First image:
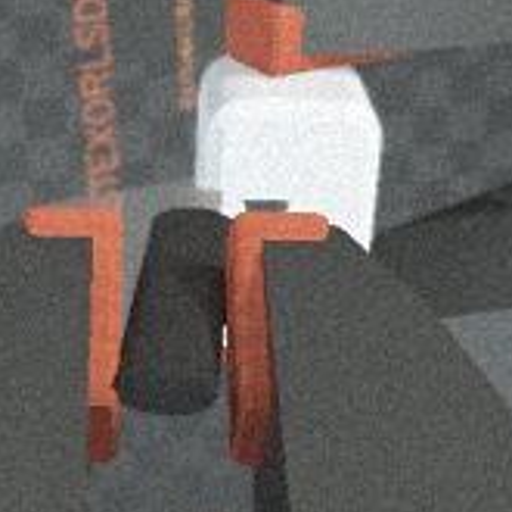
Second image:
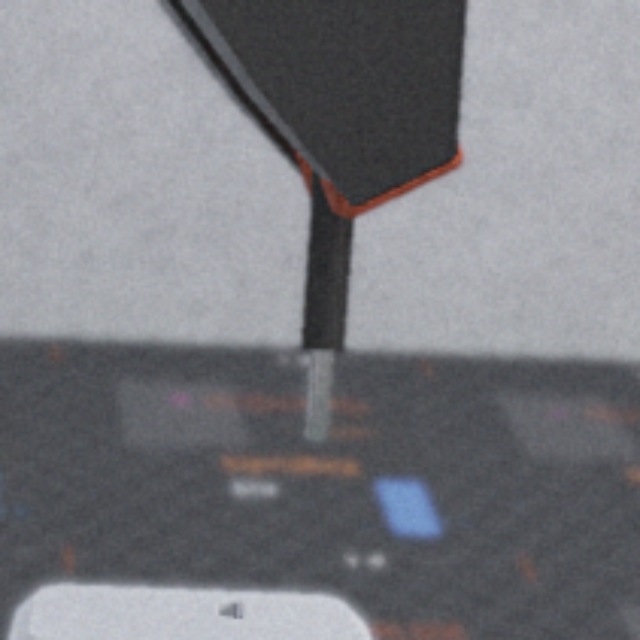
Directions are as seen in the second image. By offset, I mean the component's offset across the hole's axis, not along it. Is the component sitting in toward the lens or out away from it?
out

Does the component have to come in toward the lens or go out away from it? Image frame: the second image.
in

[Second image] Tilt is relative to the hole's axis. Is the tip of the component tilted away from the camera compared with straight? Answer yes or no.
no

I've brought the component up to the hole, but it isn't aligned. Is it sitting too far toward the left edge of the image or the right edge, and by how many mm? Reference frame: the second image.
The right edge, 5.7 mm

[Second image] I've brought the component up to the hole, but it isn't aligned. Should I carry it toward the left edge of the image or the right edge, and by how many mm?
The left edge, 5.7 mm
